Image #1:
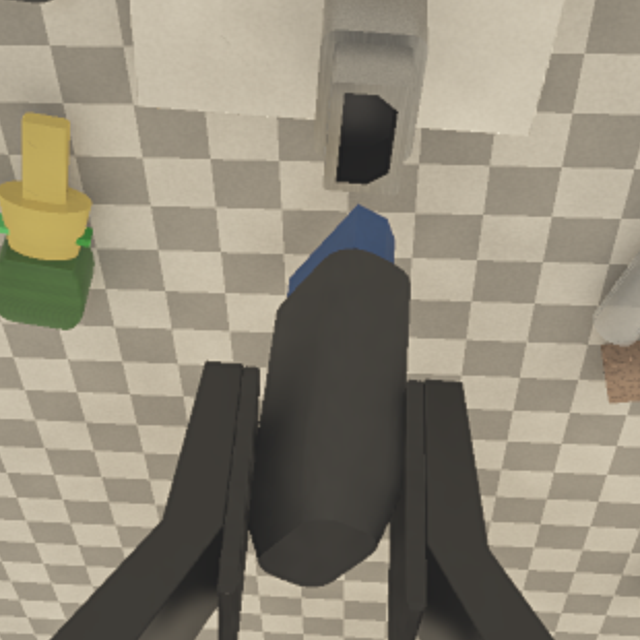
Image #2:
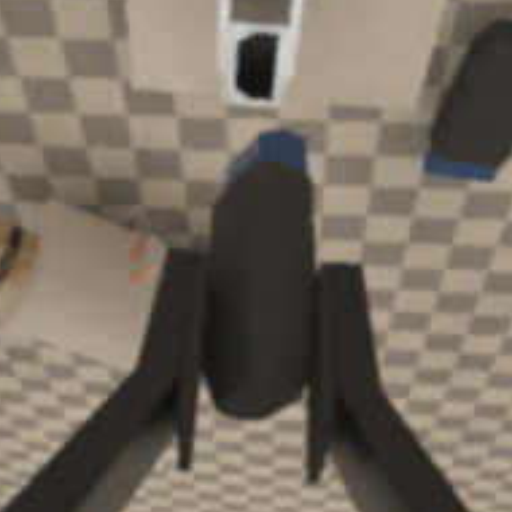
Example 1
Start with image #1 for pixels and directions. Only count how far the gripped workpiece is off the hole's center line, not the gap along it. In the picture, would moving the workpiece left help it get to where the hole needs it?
No
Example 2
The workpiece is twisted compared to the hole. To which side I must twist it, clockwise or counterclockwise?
Counterclockwise
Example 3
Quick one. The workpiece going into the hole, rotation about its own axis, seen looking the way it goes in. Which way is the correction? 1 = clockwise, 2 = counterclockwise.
2
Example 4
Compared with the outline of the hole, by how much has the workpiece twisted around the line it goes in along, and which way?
Clockwise, 28°.
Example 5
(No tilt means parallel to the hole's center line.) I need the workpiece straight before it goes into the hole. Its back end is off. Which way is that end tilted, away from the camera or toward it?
Toward the camera.
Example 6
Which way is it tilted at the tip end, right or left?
right
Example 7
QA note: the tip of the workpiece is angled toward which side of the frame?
Right
